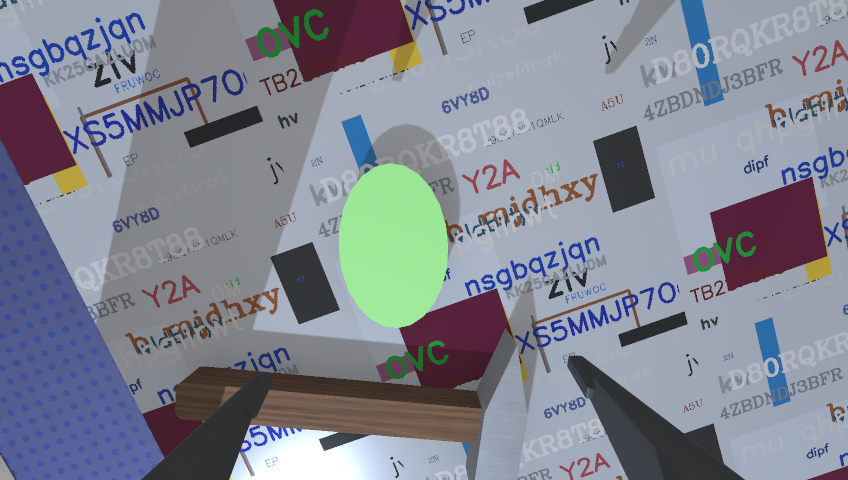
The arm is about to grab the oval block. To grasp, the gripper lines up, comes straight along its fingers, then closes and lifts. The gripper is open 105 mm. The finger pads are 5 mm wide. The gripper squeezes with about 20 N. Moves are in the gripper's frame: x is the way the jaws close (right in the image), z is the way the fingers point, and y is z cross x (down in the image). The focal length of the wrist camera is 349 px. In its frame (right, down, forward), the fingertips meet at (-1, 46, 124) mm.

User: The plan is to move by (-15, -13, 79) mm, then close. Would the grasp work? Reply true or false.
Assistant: true

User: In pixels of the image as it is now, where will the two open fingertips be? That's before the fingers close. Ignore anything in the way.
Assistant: (291, 252) and (483, 243)

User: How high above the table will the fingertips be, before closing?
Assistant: 12 mm
